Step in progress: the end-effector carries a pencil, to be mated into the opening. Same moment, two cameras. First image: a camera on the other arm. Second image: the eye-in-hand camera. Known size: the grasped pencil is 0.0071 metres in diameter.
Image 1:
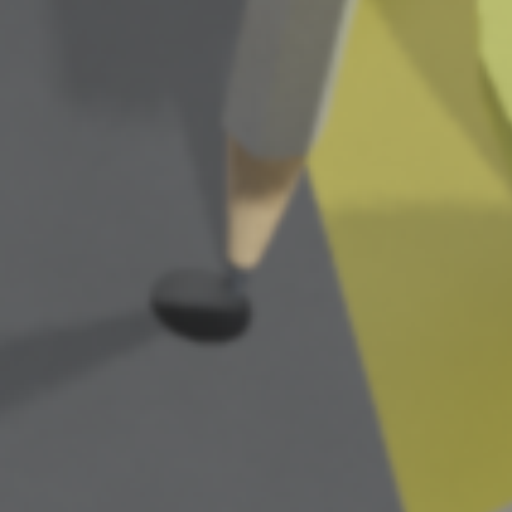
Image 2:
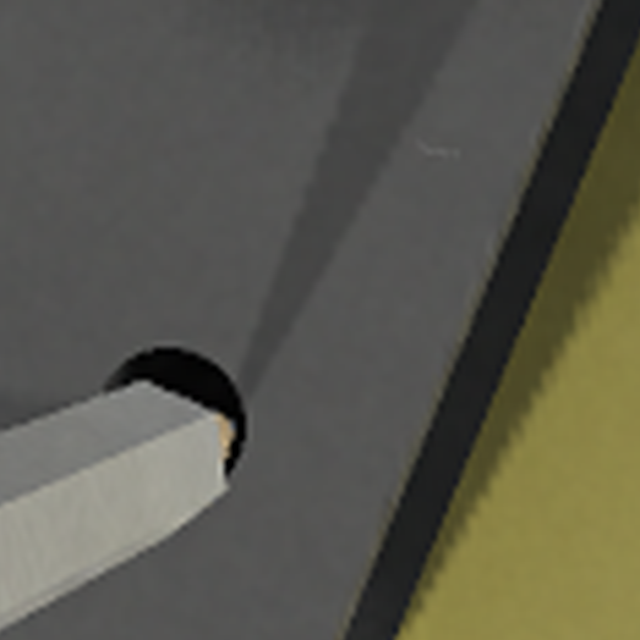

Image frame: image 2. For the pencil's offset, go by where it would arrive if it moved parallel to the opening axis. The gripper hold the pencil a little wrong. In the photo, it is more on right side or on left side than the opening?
Right side
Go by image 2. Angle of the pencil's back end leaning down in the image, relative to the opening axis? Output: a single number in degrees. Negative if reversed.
0
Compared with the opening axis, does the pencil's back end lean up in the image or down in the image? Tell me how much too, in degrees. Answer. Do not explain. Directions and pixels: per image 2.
0 degrees
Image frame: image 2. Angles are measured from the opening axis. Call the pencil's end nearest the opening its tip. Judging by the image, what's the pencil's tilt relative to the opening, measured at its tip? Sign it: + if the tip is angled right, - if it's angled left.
5°
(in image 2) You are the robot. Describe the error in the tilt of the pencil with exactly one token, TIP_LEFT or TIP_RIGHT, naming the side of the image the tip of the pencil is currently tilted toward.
TIP_RIGHT
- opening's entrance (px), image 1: (200, 305)
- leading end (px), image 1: (234, 295)
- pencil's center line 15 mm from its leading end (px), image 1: (269, 140)
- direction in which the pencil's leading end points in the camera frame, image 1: [-0.08, 0.62, 0.78]
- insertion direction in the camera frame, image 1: [-0.16, 0.64, 0.75]
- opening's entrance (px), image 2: (170, 423)
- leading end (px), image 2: (226, 426)
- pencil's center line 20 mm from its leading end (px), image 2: (137, 466)
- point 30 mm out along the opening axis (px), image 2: (85, 494)
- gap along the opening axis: 0.2 mm
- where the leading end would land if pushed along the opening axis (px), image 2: (226, 425)
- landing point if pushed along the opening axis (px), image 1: (233, 296)
